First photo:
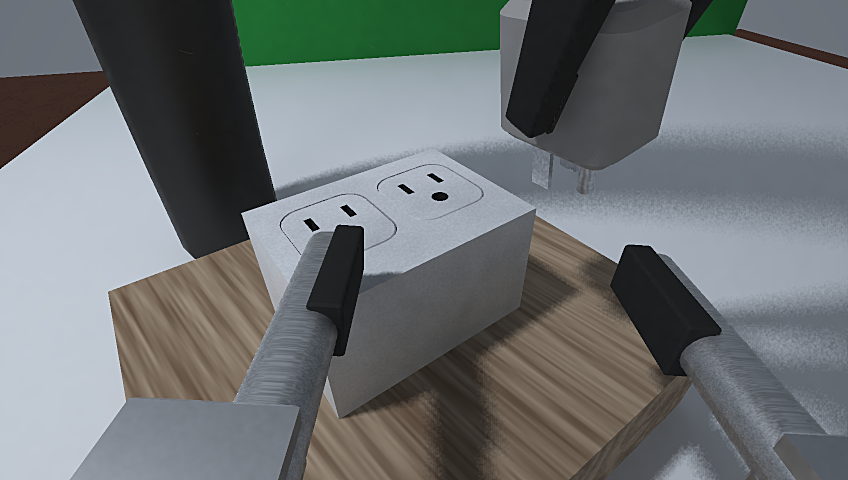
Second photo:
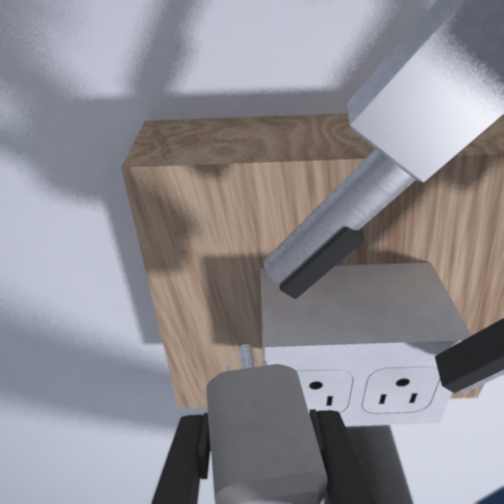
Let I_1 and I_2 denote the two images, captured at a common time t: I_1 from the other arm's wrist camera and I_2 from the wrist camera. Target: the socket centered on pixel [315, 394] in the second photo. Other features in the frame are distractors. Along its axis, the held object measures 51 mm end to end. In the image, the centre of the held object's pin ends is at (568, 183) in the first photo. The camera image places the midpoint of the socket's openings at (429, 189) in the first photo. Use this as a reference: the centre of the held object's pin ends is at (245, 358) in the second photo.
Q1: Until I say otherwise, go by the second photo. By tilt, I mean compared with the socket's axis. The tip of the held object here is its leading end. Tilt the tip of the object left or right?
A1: Right
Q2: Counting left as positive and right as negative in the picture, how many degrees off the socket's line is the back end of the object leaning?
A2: -7°
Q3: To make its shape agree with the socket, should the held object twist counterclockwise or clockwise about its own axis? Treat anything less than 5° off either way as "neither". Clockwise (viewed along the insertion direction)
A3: neither
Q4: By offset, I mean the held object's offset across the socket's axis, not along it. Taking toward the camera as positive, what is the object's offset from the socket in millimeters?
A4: 37 mm
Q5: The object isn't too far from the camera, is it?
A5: No, it isn't.
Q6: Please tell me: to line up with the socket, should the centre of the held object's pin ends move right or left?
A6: right
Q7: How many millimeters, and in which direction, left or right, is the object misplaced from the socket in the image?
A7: 25 mm, left
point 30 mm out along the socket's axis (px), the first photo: (428, 102)
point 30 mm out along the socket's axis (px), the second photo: (326, 468)
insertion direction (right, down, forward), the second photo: [-0.02, -0.61, 0.80]
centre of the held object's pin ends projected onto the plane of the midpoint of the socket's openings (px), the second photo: (245, 338)
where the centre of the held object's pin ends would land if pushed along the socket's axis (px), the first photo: (563, 207)
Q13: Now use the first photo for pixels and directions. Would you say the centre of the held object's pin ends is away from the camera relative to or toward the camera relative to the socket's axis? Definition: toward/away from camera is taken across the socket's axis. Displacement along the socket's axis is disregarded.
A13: toward
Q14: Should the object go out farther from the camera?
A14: Yes
